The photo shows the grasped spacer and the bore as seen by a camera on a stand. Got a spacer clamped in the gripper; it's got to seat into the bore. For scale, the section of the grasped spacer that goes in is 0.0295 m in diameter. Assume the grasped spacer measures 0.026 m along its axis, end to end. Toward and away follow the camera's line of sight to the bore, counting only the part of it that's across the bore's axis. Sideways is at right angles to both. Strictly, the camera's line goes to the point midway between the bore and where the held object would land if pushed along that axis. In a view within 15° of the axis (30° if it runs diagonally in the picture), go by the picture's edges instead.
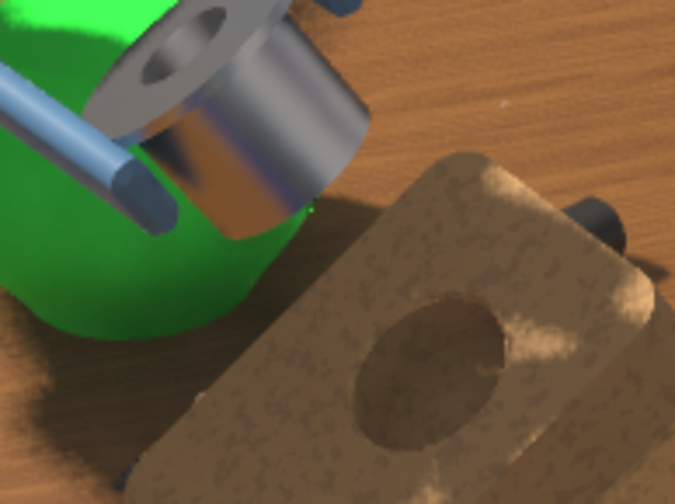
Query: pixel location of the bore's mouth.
(425,370)
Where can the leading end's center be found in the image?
(293,168)
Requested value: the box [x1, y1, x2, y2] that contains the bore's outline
[350, 296, 503, 448]
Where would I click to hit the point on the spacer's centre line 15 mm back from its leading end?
(230,97)
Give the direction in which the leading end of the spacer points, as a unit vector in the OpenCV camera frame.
[0.60, 0.67, 0.44]
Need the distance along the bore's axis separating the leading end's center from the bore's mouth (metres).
0.0478
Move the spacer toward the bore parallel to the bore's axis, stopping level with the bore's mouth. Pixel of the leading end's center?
(449,335)
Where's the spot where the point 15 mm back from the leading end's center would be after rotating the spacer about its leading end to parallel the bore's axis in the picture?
(236,108)
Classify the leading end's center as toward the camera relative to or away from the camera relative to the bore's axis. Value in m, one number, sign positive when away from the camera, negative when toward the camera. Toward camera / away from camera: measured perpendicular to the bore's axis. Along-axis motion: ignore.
+0.0021
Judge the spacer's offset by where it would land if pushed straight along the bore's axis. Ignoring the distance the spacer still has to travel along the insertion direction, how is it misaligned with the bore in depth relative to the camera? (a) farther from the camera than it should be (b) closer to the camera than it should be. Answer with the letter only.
a
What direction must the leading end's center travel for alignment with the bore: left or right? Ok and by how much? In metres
0.0071 m left
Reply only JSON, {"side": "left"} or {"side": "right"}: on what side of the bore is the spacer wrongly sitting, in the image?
{"side": "right"}
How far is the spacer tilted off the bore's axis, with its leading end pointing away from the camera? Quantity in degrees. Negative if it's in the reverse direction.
-15
